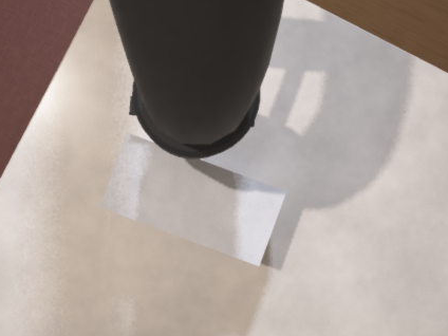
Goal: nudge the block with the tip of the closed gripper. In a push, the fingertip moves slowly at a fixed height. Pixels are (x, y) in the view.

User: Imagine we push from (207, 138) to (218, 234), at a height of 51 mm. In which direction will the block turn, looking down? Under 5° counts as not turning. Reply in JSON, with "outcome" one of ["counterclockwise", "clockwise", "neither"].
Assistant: {"outcome": "clockwise"}
